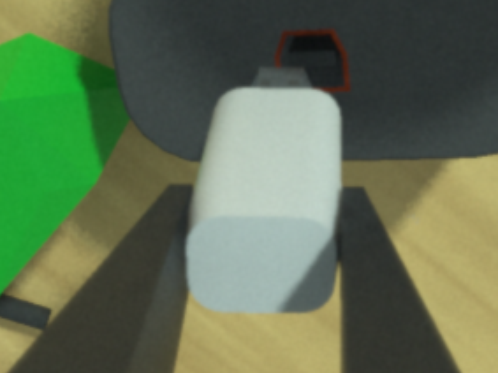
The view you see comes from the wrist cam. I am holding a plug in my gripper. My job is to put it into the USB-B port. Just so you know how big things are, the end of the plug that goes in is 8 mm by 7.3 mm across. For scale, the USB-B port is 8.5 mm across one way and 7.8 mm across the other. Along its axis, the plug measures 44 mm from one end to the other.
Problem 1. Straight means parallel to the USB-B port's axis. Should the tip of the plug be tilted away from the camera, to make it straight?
No
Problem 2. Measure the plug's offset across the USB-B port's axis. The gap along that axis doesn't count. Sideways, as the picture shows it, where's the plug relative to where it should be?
Too far left
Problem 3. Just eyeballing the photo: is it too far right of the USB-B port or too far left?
It's too far left.
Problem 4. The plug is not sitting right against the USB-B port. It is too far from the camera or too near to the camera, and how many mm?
Too far from the camera, by 2.2 mm.
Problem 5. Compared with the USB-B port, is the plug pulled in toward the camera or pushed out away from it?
Pushed out
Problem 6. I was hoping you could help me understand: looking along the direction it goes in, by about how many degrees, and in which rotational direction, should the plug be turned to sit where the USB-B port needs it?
5° counterclockwise
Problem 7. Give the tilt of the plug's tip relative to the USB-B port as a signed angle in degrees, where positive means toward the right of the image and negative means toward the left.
-5°
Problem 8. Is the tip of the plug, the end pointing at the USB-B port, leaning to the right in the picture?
No
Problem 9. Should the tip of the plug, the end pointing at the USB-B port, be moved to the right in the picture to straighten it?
Yes
